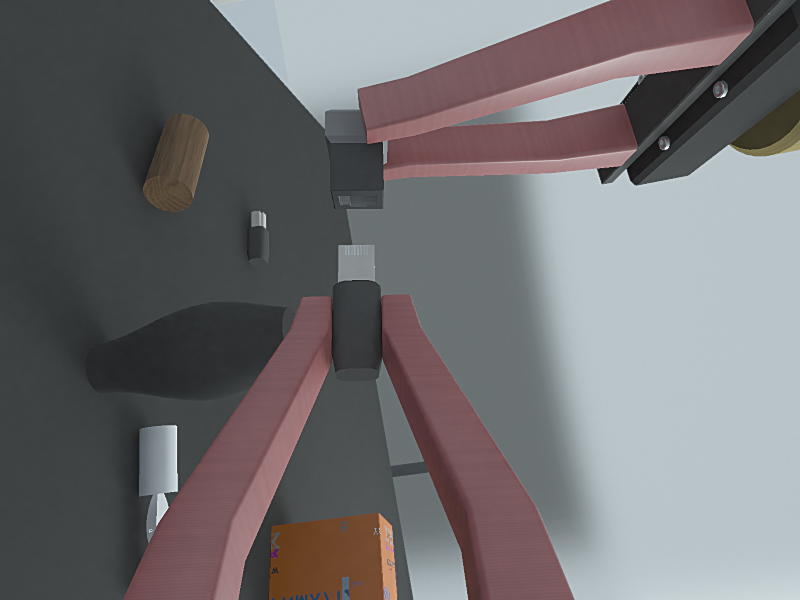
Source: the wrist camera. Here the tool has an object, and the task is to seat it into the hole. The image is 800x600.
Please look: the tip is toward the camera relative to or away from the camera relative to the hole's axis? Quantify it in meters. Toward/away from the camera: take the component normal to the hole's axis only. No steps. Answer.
0.007 m away

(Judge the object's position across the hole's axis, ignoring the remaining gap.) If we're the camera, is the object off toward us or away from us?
away from us

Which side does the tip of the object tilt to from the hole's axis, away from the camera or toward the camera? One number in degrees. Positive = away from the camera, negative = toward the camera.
14.0

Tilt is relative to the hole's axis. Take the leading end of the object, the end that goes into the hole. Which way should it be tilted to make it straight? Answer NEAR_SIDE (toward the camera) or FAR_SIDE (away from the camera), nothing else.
NEAR_SIDE

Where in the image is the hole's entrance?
(358, 200)

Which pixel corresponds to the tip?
(356, 249)

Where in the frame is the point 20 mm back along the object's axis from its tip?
(357, 304)

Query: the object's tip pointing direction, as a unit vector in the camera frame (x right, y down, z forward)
[-0.04, -0.90, 0.44]

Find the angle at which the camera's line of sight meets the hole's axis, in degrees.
67.5

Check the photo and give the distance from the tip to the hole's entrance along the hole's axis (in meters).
0.014

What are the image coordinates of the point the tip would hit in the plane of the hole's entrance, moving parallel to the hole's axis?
(356, 208)
